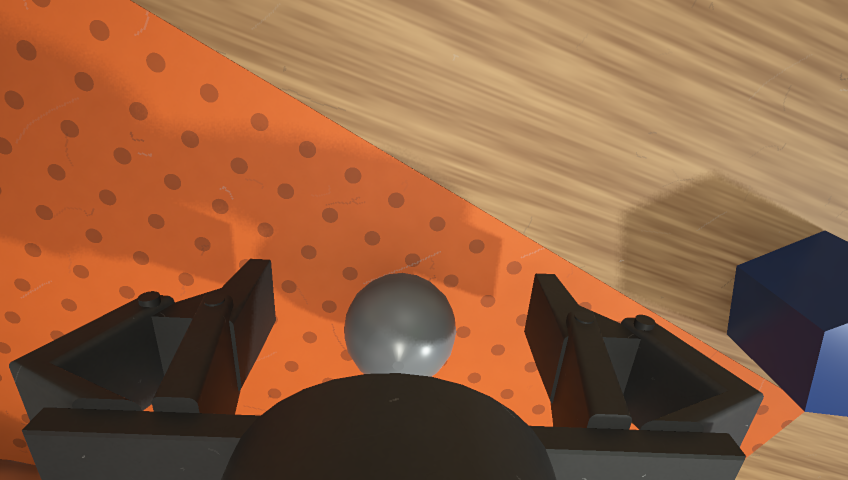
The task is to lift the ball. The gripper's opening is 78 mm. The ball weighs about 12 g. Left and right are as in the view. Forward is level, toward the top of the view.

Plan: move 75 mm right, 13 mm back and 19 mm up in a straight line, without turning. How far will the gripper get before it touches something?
About 24 mm
